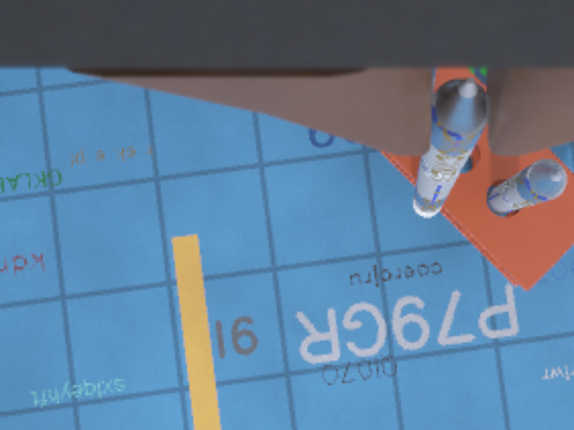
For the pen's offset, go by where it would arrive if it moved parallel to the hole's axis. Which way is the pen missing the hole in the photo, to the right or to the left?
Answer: It's missing it to the left.
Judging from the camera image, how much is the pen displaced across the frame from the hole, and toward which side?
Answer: 9 mm toward the left
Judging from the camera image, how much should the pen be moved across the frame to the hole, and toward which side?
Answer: 9 mm toward the right
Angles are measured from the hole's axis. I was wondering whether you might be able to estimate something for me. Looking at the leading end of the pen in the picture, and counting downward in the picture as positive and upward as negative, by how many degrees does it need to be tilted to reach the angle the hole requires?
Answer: -3°
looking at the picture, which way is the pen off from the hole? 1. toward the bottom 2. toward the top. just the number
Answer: 1
